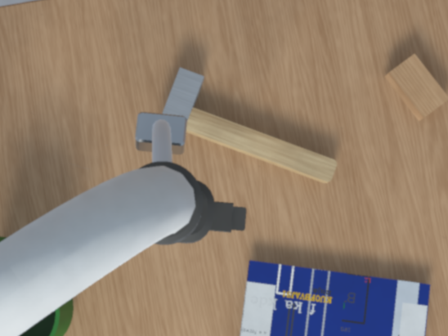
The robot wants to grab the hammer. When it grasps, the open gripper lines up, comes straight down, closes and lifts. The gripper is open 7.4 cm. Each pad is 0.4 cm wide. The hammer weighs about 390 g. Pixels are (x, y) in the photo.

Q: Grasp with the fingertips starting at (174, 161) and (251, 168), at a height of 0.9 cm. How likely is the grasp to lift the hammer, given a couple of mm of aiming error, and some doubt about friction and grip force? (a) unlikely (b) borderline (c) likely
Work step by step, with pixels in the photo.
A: Way in: clear.
Between the pads: nothing. They close 1.0 cm to the side of it.
Answer: a
